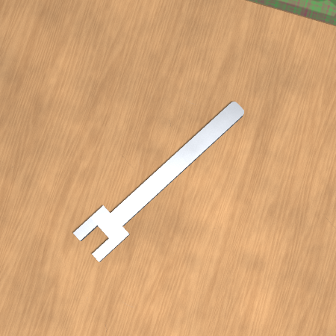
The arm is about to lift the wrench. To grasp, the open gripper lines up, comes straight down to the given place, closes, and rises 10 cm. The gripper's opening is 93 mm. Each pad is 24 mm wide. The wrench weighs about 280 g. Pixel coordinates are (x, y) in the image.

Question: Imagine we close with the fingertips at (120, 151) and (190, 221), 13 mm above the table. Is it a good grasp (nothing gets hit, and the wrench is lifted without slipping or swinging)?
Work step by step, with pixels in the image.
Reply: Way in: clear.
Between the pads: nothing. They close 4 mm short of it.
Answer: No
